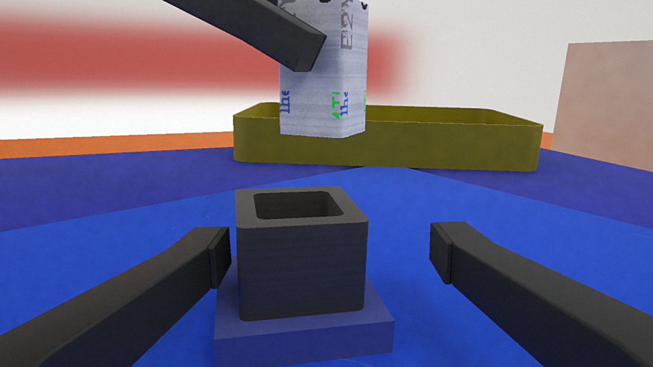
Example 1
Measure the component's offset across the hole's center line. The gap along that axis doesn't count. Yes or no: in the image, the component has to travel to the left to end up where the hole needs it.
Yes
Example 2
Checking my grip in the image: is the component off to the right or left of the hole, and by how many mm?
Right, 8.8 mm
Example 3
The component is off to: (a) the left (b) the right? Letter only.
b
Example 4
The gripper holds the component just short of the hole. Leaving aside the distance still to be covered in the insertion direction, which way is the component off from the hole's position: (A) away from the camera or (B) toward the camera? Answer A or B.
A
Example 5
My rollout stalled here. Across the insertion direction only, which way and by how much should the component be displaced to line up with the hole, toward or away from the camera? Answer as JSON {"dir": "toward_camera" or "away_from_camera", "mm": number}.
{"dir": "toward_camera", "mm": 28.1}
